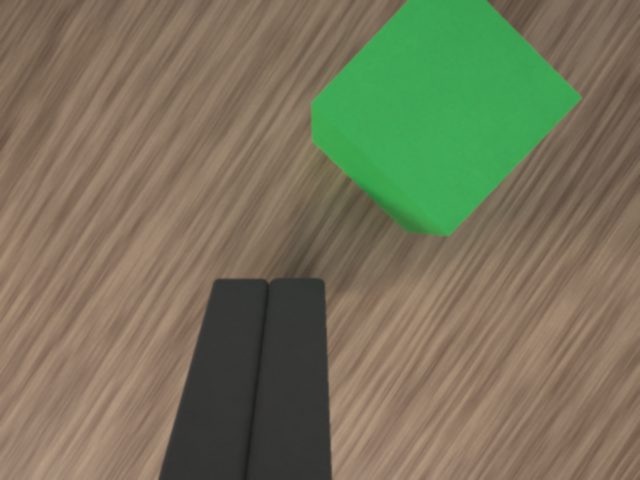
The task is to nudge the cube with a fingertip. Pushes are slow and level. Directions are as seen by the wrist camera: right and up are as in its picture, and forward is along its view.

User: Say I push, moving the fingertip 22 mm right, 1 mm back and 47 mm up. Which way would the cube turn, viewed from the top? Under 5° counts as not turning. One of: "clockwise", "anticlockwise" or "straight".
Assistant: clockwise

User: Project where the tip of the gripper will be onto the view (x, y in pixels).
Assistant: (364, 113)

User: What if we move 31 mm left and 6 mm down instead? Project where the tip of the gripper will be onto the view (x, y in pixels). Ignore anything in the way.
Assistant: (143, 333)
